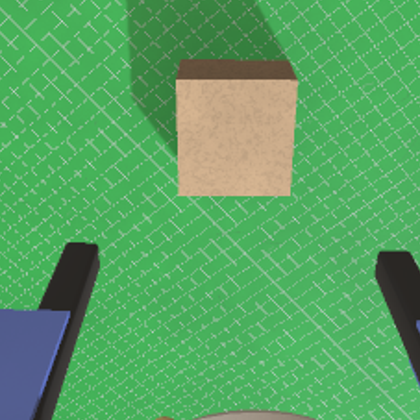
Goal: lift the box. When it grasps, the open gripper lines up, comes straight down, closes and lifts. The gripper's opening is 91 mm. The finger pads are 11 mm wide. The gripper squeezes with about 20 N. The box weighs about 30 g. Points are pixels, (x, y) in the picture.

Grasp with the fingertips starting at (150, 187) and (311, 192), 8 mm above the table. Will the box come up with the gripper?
No
